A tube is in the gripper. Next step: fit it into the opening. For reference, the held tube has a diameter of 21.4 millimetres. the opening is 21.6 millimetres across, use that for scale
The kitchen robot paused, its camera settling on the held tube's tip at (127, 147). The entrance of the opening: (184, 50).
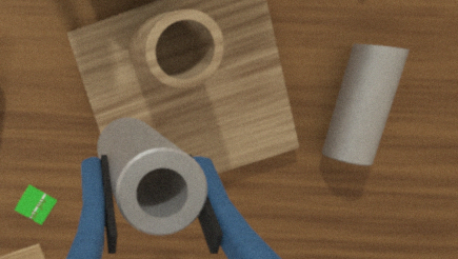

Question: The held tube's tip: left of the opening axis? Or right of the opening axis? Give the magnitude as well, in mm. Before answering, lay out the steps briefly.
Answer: Tip at (127, 147), opening at (184, 50)
Gap along the axis ≈ 13.8 mm
Pushed straight in, it lands at (122, 138)
Its miss has a component of 57.8 px left
Scale that way ≈ 2.67 px/mm
Offset = 57.8 / 2.67 = 21.6 mm
Answer: 21.6 mm left
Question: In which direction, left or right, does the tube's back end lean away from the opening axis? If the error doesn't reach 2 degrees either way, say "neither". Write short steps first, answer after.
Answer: Tip at (127, 147)
50 mm back along its center line: (158, 188)
If it were straight, that would be at (155, 200)
The difference has a component of 1.9 px right
At about 4.15 px/mm, that's 1.9 / 4.15 = 0.5 mm
Its back end leans asin(0.5 / 50) = 1° that way, so its tip points left
Answer: neither
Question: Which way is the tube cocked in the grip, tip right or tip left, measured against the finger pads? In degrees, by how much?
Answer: 1 degree left
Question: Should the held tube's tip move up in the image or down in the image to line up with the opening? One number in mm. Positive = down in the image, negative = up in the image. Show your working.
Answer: Tip at (127, 147), opening at (184, 50)
Gap along the axis ≈ 13.8 mm
Pushed straight in, it lands at (122, 138)
Its miss has a component of 88.4 px down in the image
Scale that way ≈ 2.66 px/mm
Offset = 88.4 / 2.66 = 33.2 mm
Answer: -33.2
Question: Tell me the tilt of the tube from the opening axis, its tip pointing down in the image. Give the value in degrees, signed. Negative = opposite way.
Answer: 4
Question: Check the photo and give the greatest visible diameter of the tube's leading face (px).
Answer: 61
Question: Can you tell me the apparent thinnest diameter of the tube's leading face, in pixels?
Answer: 58
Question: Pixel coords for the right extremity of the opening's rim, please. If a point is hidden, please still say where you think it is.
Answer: (214, 50)
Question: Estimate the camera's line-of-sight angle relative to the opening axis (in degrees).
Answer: 15
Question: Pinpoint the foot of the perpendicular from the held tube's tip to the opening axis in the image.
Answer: (195, 51)
